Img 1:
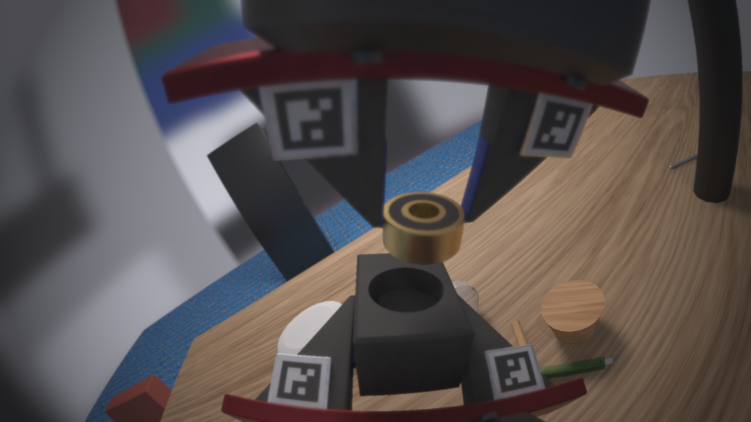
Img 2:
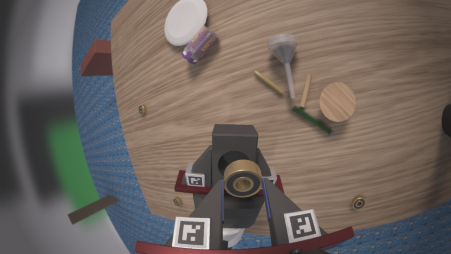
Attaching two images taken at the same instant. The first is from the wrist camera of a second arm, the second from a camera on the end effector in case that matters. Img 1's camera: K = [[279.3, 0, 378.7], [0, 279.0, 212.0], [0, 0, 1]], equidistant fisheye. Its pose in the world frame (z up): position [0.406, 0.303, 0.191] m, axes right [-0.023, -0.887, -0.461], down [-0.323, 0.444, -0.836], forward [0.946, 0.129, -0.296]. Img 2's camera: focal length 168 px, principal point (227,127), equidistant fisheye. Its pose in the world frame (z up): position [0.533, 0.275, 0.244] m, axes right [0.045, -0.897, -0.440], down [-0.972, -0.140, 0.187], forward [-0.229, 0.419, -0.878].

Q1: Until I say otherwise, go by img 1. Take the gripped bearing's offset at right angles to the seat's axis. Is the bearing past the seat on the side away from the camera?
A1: Yes
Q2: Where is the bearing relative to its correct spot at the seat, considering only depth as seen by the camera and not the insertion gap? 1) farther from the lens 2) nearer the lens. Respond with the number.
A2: 1
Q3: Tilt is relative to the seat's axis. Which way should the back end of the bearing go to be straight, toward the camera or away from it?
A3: Away from the camera, by 10°.
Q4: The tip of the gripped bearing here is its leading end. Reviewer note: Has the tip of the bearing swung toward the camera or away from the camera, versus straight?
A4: The tip has swung 10° away from the camera.
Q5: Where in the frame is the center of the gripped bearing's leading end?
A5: (422,238)
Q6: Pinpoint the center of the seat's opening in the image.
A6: (406,287)
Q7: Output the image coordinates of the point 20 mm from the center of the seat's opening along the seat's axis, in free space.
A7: (407,230)
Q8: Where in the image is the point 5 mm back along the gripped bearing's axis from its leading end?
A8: (422,224)
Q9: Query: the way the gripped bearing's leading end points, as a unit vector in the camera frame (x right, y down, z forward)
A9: [0.03, 0.86, 0.51]
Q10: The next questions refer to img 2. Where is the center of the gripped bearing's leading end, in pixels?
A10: (242,174)
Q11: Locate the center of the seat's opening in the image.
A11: (234,165)
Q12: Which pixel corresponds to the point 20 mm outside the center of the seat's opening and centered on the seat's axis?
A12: (235,180)
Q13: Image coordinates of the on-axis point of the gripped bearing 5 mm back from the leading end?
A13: (242,179)
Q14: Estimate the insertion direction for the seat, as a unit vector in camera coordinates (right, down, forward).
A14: [0.00, -0.27, 0.96]
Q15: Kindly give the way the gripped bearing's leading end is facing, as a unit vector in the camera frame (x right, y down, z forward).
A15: [0.02, -0.43, 0.90]
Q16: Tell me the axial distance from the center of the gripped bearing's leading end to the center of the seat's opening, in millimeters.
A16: 15.9
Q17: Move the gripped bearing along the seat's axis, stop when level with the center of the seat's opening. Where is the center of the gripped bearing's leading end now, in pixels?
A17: (240,162)
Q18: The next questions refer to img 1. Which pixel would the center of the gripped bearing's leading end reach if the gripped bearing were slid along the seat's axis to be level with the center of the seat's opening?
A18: (419,282)
